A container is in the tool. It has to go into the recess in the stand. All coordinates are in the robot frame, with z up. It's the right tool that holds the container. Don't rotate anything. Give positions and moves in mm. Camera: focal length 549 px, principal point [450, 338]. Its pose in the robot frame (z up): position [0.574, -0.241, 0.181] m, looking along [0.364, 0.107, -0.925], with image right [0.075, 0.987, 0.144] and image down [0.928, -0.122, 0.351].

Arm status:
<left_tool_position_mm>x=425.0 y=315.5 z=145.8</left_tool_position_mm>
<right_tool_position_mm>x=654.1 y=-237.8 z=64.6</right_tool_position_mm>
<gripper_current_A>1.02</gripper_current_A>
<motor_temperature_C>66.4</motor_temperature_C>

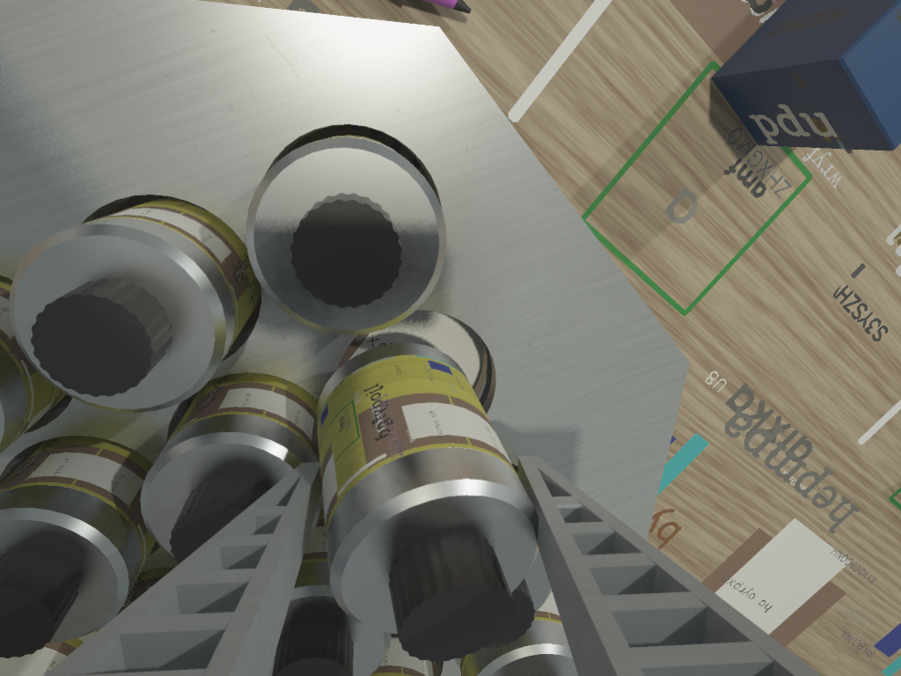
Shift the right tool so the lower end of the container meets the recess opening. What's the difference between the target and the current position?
x=0.9 y=7.5 z=-12.9
